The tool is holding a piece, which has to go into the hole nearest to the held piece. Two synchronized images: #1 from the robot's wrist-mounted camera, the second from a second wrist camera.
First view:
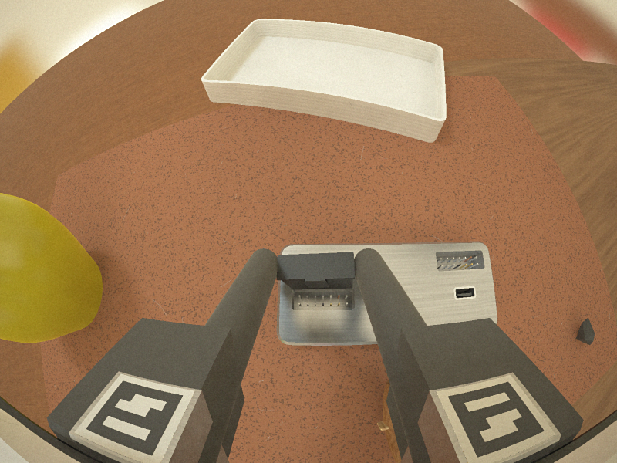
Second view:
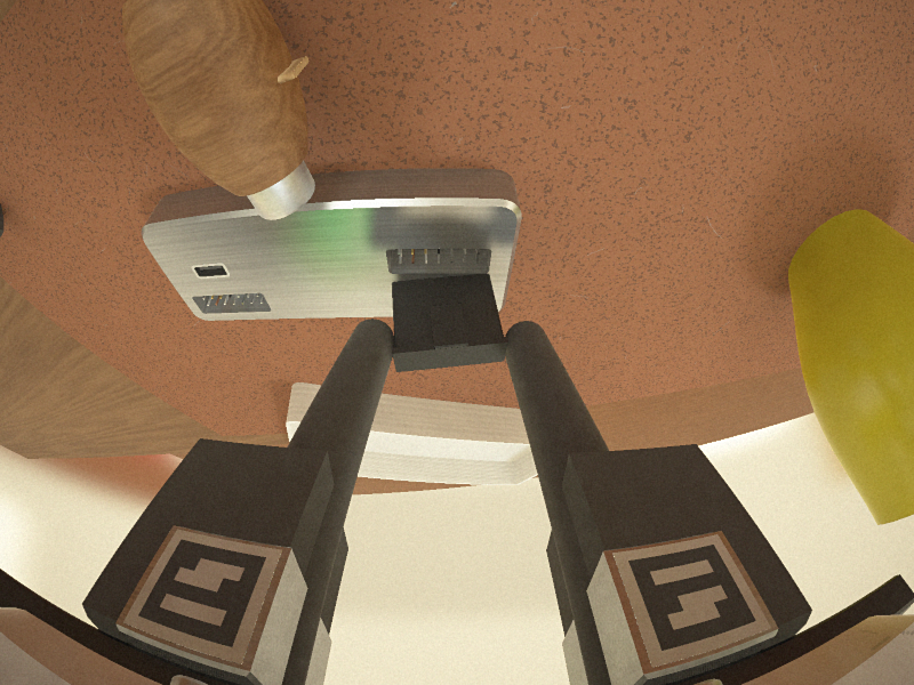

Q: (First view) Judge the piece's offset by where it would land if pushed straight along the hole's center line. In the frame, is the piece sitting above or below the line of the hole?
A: Above
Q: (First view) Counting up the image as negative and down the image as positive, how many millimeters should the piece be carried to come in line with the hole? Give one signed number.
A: +10.7 mm
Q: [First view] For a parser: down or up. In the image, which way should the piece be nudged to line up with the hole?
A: down
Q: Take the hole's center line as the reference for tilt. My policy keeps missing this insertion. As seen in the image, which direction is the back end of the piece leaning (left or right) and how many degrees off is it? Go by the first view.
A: Left, 6 degrees
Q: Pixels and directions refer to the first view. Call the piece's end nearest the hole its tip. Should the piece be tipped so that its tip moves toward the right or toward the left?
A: Its tip should move toward the left.
